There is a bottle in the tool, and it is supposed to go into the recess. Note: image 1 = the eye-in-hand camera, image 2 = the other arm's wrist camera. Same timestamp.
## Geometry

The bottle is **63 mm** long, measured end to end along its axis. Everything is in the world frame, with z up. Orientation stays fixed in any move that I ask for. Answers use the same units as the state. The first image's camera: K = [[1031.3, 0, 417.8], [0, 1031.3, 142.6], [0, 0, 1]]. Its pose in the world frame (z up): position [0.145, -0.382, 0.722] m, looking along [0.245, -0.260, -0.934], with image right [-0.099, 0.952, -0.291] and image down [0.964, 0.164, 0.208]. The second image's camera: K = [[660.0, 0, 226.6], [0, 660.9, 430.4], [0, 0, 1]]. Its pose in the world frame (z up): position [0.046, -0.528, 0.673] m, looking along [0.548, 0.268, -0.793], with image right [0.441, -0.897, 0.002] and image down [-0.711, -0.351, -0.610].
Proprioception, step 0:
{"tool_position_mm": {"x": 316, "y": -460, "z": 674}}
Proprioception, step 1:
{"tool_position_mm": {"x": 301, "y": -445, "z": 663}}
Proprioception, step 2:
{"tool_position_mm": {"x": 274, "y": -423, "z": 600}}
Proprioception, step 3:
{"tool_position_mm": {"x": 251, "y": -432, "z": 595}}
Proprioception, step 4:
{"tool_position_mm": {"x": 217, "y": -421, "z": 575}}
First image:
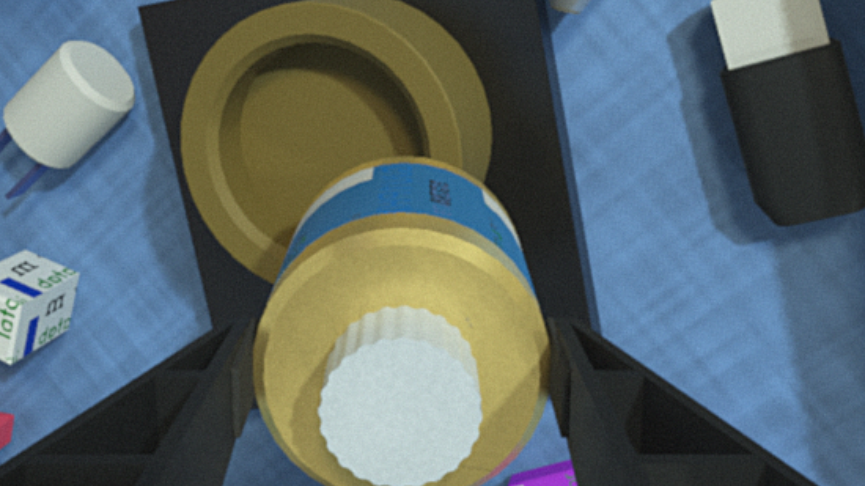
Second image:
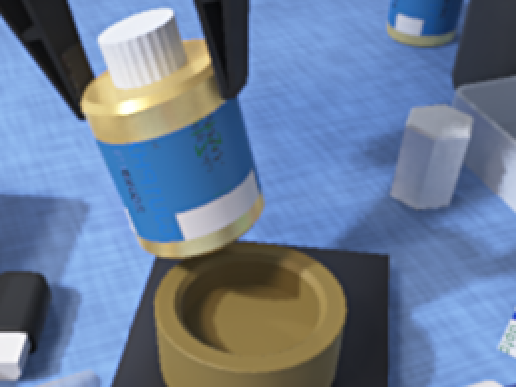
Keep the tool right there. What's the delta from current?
{"x": 0, "y": 0, "z": 0}
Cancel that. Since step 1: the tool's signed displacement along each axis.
{"x": -84, "y": 24, "z": -88}
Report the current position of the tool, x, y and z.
{"x": 217, "y": -421, "z": 575}
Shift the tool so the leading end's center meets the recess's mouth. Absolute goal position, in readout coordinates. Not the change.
{"x": 201, "y": -447, "z": 562}
